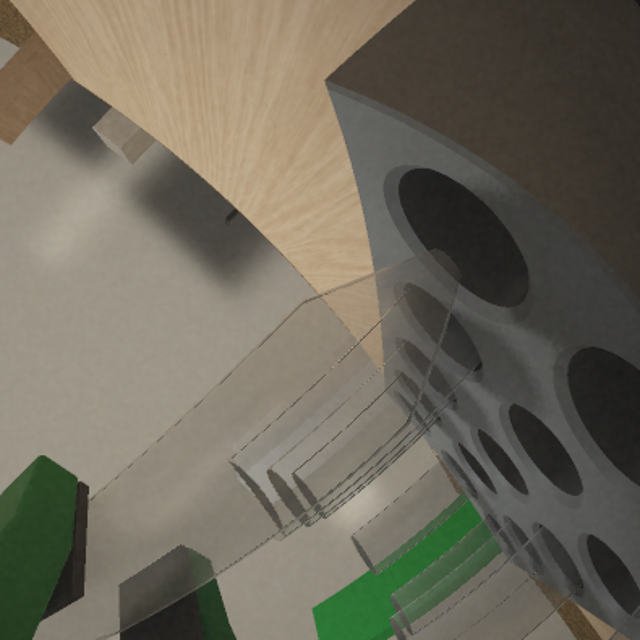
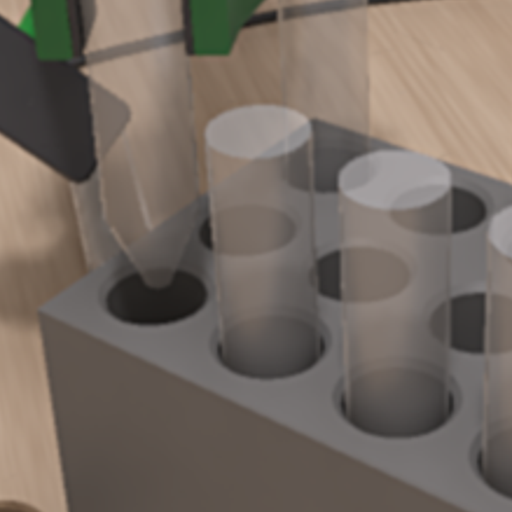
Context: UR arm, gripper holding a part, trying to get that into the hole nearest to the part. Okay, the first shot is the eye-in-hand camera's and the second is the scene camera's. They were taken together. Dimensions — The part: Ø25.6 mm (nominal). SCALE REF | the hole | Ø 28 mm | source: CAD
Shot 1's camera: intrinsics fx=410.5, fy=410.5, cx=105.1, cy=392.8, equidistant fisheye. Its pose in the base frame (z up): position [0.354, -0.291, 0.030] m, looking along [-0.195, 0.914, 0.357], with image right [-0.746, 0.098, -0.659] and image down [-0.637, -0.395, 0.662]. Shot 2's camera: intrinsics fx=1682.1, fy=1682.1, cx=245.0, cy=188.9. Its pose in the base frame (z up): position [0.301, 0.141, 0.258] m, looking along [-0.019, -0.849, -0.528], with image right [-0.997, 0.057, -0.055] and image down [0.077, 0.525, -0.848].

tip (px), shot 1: (445, 264)
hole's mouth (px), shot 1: (455, 247)
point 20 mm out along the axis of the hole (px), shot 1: (380, 330)
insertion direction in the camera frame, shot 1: [0.66, -0.66, -0.36]
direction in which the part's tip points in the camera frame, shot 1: [0.65, -0.67, -0.36]
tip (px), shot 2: (158, 281)
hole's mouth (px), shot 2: (156, 291)
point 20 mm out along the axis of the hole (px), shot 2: (149, 229)
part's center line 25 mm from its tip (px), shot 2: (151, 203)
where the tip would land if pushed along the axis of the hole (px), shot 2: (159, 291)
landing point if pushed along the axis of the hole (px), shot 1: (456, 251)
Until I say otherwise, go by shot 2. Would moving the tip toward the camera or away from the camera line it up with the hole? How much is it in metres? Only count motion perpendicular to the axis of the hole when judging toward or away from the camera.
away, 0.0003 m
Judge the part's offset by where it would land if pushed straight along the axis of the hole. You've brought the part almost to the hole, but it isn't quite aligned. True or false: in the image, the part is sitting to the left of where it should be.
False
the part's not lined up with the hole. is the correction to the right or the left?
to the left
